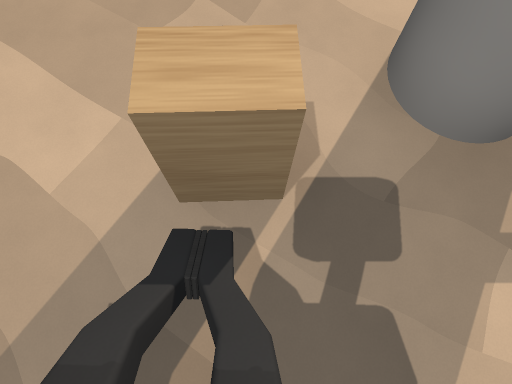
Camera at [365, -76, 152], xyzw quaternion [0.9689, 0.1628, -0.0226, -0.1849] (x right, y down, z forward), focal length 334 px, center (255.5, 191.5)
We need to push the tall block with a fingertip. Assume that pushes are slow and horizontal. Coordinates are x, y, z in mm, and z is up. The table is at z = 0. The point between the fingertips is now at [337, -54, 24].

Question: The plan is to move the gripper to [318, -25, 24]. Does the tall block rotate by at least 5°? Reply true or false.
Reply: true

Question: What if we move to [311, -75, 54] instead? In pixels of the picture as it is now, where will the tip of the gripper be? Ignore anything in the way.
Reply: [79, 253]
